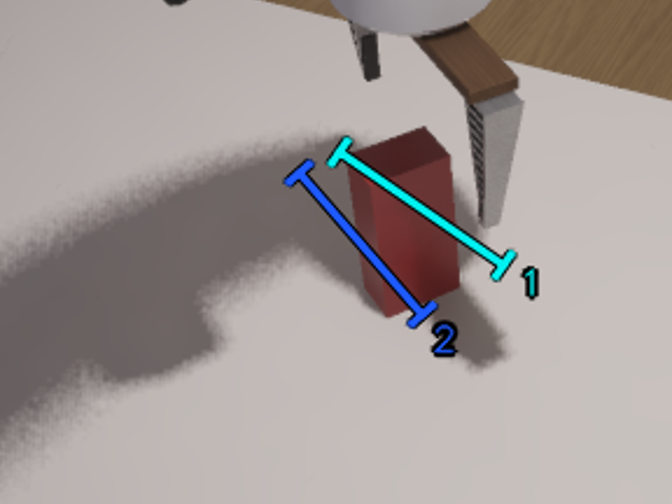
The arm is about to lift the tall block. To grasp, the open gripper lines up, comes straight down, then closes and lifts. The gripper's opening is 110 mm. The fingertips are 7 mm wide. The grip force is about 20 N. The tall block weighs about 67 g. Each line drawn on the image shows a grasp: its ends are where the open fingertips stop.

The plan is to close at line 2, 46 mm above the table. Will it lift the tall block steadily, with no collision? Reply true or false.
false
